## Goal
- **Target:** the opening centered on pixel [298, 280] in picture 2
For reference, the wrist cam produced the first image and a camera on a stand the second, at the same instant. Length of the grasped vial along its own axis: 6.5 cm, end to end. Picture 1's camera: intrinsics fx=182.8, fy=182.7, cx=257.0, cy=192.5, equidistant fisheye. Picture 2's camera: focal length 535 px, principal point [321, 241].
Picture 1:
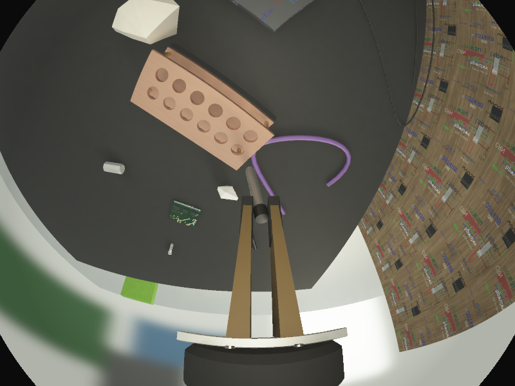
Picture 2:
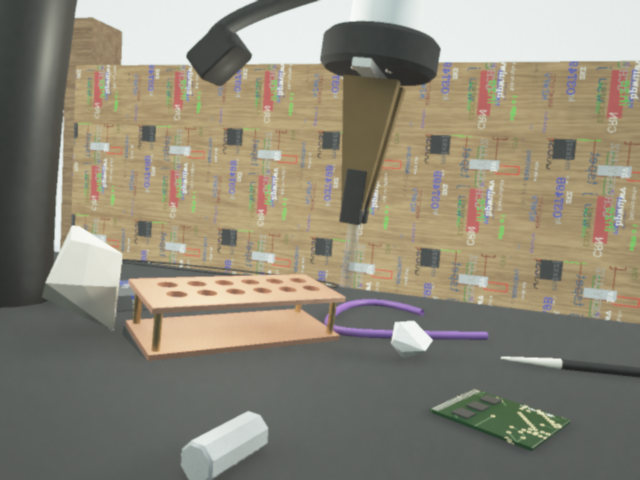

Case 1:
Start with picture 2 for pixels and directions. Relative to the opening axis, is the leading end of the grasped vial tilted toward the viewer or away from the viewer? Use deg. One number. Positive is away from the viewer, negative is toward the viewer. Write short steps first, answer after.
If it were straight, the grasped vial would be seen about 75° from end-on
It's seen about 89° from end-on
Its rear end leans 89 - 75 = 14° away from the viewer, so its leading end points toward the viewer
Answer: -14
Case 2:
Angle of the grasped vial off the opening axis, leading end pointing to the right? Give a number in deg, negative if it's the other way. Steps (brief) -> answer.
Leading end at [345, 287]
30 mm back along its center line: [351, 246]
If it were straight, that would be at [351, 247]
The difference has a component of 0.1 px to the right
At about 1.38 px/mm, that's 0.1 / 1.38 = 0.1 mm
Its rear end leans asin(0.1 / 30) = 0° that way
Answer: 0
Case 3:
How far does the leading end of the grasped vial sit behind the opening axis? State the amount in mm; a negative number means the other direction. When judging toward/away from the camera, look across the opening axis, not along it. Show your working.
Picture 2: leading end at [345, 287], opening at [298, 280]
Picture 1: leading end at [249, 169], opening at [250, 136]
Let g be the gap along the axis, d the offset away from picture 2's camera, and s the offset to the right in picture 2
s ≈ 35.7 mm
In picture 2 it looks -0.7 mm out along the axis: 0.96 g + 0.26 d - 0.01 s = -0.7
In picture 1 it looks 5.4 mm across the axis (right is positive): 0.91 d + 0.42 s = 5.4
Solving: g = 2.5 mm, d = -10.5 mm
Answer: -10.5
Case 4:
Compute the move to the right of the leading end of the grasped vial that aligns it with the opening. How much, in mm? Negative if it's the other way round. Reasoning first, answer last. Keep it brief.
Leading end at [345, 287], opening at [298, 280]
Gap along the axis ≈ 2.6 mm
Pushed straight in, it lands at [345, 290]
Its miss has a component of 48.2 px to the right
Scale that way ≈ 1.35 px/mm
Offset = 48.2 / 1.35 = 35.7 mm
Answer: -35.7
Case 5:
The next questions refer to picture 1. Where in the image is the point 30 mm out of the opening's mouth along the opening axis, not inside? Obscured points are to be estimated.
[247, 154]
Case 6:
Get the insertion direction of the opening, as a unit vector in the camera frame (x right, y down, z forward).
[0.06, -0.72, 0.69]
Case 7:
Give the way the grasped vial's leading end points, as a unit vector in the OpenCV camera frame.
[-0.18, -0.67, 0.72]
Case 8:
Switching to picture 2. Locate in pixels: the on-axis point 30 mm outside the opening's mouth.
[303, 241]
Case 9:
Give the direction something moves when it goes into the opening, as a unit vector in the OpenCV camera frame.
[-0.13, 0.97, 0.19]
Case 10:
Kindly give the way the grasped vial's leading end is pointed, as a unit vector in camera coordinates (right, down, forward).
[-0.14, 0.99, -0.06]
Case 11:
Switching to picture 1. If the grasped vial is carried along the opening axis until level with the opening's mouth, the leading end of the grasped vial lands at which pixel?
[250, 168]
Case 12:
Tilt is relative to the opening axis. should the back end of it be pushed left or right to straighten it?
left
